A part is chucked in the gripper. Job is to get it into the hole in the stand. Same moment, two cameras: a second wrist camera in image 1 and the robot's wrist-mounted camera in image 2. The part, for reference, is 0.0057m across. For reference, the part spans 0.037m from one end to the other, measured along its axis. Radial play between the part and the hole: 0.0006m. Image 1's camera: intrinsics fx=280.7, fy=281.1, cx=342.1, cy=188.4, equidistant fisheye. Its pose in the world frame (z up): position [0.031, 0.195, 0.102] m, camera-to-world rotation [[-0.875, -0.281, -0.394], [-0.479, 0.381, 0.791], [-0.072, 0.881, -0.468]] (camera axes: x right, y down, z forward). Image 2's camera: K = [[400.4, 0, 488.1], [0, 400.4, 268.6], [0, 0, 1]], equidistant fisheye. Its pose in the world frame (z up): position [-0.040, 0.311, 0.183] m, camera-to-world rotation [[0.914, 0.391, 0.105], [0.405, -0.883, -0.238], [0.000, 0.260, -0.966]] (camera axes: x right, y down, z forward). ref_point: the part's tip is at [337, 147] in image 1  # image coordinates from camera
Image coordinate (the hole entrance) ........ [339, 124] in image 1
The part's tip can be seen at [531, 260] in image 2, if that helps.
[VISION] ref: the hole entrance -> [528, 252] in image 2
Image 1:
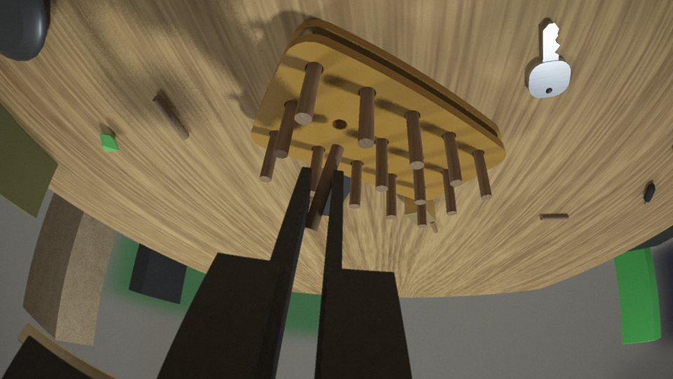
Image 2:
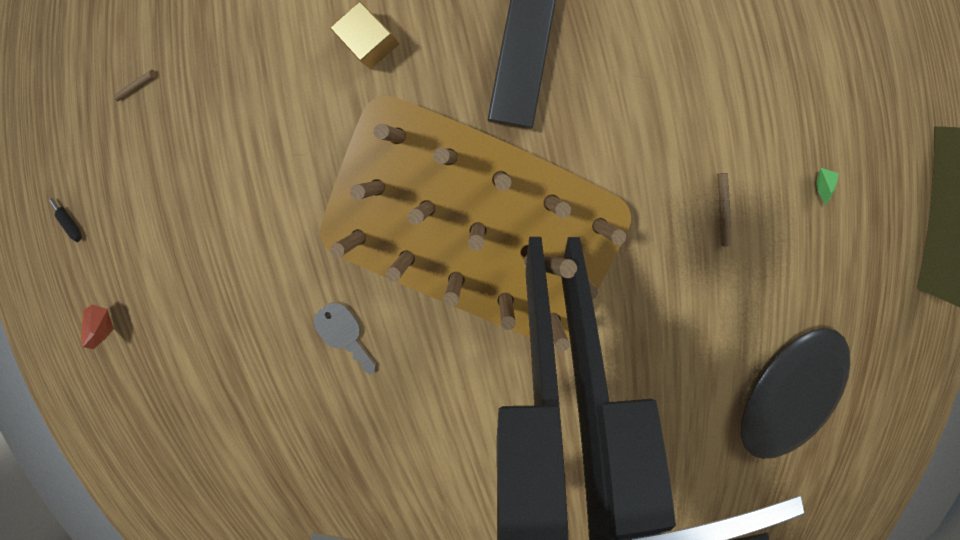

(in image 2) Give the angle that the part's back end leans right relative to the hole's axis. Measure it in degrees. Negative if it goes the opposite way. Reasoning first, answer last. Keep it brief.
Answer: Tip at [531, 260]
30 mm back along its center line: [559, 266]
If it were straight, that would be at [540, 283]
The difference has a component of 19.0 px right
At about 3.06 px/mm, that's 19.0 / 3.06 = 6.2 mm
Its back end leans asin(6.2 / 30) = 12° that way, so its tip points left
Final answer: 12

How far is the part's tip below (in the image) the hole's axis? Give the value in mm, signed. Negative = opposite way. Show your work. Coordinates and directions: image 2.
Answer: Tip at [531, 260], hole at [528, 252]
Gap along the axis ≈ 13.2 mm
Pushed straight in, it lands at [527, 253]
Its miss has a component of 0.6 px down in the image
Scale that way ≈ 2.29 px/mm
Offset = 0.6 / 2.29 = 0.3 mm
Final answer: 0.3

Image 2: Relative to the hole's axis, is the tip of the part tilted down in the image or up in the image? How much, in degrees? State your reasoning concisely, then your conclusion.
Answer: Tip at [531, 260]
30 mm back along its center line: [559, 266]
If it were straight, that would be at [540, 283]
The difference has a component of 15.4 px up in the image
At about 2.99 px/mm, that's 15.4 / 2.99 = 5.2 mm
Its back end leans asin(5.2 / 30) = 10° that way, so its tip points down in the image
Final answer: Down, 10°
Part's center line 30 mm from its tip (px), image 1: [315, 212]
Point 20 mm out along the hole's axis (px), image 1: [335, 160]
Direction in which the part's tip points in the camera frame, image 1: [0.29, -0.91, 0.31]
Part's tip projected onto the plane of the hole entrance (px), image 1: [340, 124]

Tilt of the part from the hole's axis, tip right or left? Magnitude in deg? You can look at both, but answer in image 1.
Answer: Right, 12°
